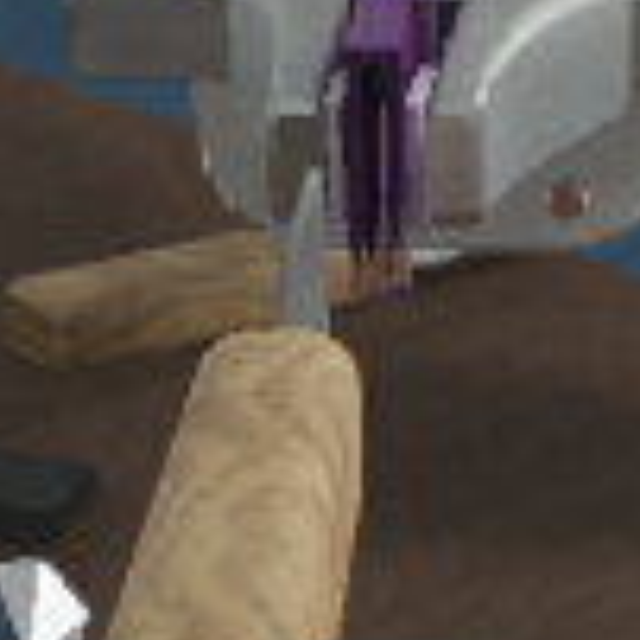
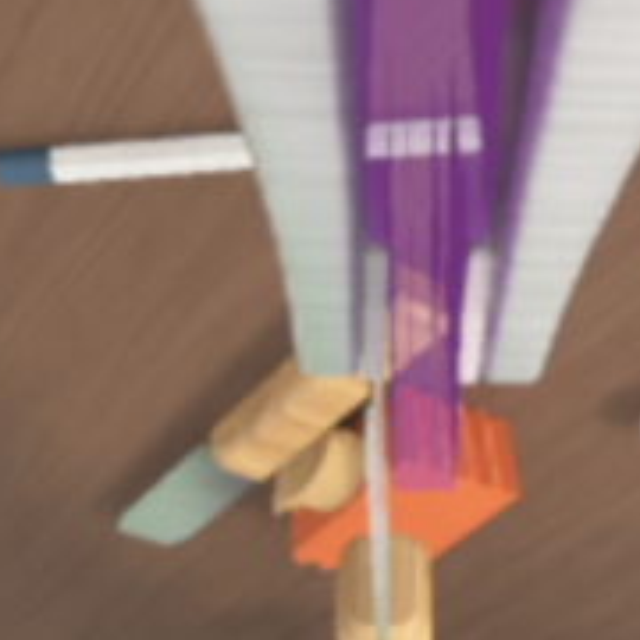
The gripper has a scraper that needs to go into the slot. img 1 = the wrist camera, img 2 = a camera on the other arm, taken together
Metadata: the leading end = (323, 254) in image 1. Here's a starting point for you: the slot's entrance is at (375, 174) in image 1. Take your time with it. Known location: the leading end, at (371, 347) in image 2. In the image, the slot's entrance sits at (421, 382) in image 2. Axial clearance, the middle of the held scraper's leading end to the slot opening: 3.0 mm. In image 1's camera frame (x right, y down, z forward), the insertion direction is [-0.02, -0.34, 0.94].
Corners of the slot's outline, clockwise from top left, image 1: (360, 63), (384, 63), (389, 282), (367, 283)
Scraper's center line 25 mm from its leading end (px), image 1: (305, 329)
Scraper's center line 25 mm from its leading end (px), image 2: (377, 476)
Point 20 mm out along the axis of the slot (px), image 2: (420, 491)
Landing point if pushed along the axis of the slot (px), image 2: (370, 329)
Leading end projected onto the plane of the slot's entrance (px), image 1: (325, 246)

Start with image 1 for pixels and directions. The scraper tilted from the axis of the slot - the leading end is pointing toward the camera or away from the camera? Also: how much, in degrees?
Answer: 0°

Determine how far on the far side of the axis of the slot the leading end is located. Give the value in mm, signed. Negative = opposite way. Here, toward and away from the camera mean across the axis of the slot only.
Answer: +8.7

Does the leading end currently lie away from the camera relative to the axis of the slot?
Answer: Yes

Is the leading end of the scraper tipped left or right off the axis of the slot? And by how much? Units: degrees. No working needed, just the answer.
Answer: 0°

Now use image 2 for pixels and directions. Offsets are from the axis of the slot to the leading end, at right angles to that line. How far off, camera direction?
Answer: 7.7 mm too far from the camera.

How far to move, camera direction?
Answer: 7.7 mm toward the camera.
